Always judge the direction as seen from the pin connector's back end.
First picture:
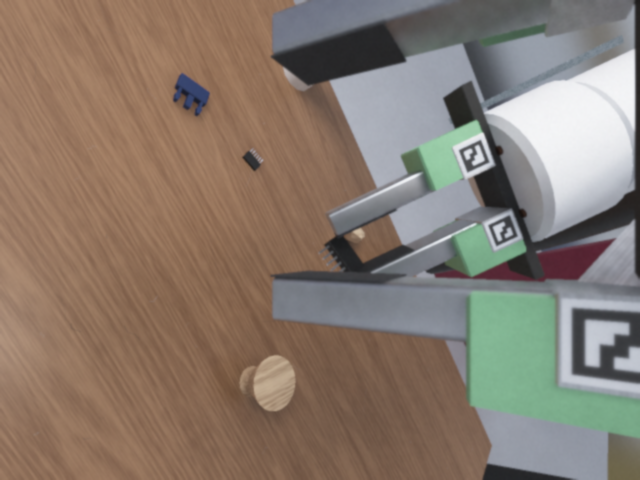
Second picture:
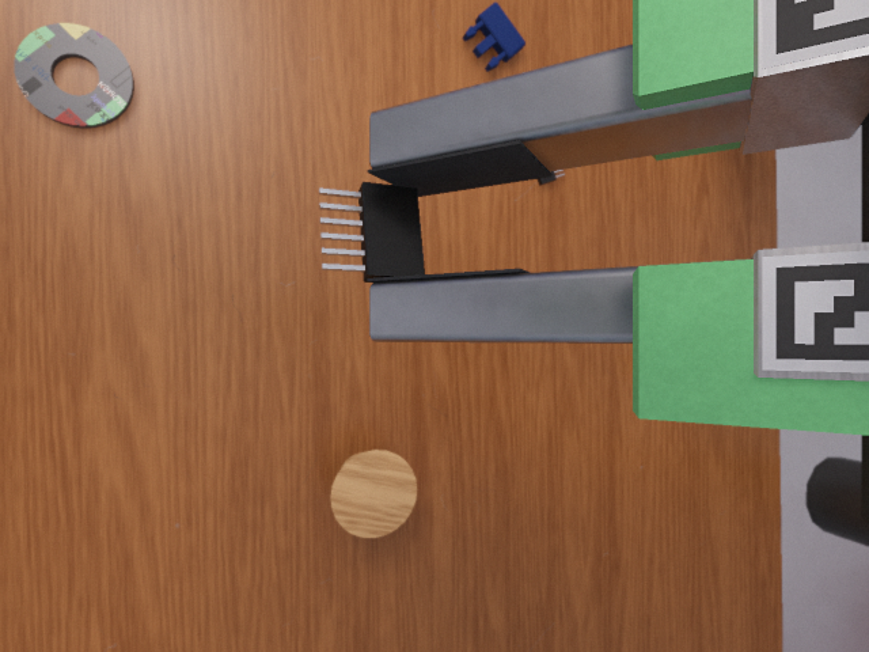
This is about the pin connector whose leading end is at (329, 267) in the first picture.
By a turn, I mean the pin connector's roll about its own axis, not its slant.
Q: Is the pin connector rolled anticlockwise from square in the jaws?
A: no
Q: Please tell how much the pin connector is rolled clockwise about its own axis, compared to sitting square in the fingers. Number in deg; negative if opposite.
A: 14
